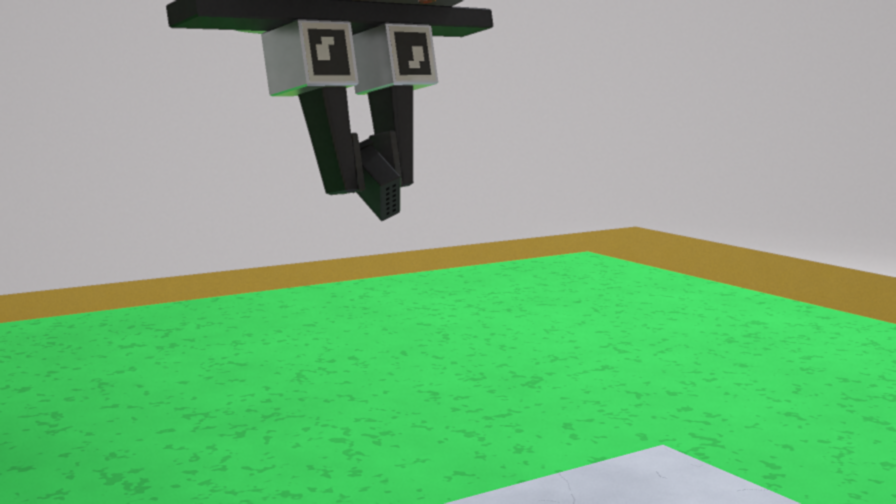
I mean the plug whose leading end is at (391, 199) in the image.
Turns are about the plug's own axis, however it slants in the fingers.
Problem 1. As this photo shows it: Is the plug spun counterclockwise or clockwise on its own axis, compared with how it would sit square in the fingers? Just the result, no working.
counterclockwise
